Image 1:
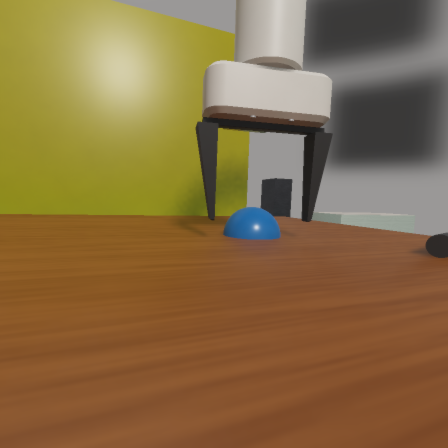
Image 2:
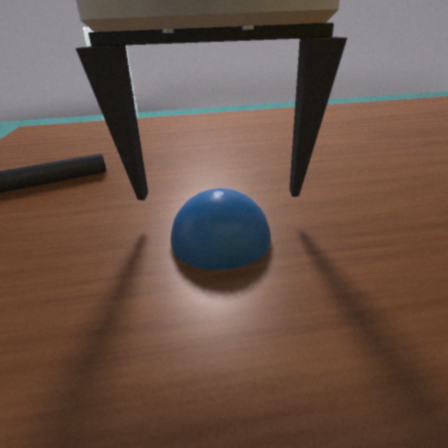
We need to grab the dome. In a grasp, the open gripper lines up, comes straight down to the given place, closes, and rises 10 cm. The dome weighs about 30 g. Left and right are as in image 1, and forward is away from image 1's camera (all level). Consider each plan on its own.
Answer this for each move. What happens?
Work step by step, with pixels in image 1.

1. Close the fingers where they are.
Open fingertips: [213, 219] and [304, 221]
Their height above the table: 1.7 cm
Way in: clear.
The fingers overlap it by 0.7 cm from their tips.
They meet a corner or a slope.
That's too steep for friction to hold.
Answer: It slips out as the fingers close.

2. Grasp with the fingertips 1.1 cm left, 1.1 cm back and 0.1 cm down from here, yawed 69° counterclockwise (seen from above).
Open fingertips: [245, 227] and [253, 219]
Their height above the table: 1.6 cm
Way in: a finger hits the dome at [253, 209].
Answer: A finger hits the dome on the way in.
